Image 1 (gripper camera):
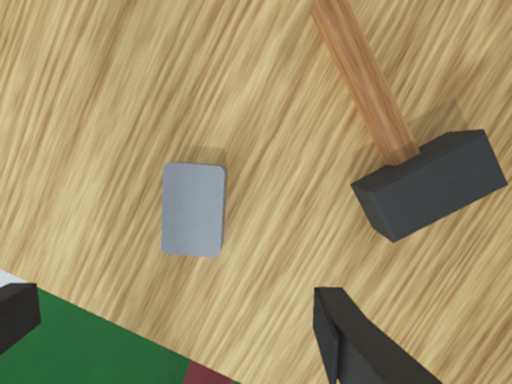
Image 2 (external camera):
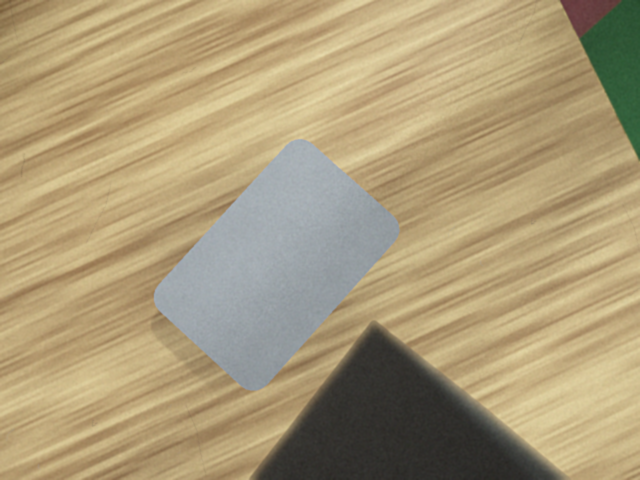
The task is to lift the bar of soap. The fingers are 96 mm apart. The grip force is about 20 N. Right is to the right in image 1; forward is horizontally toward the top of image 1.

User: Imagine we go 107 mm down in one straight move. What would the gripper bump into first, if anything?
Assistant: Nothing
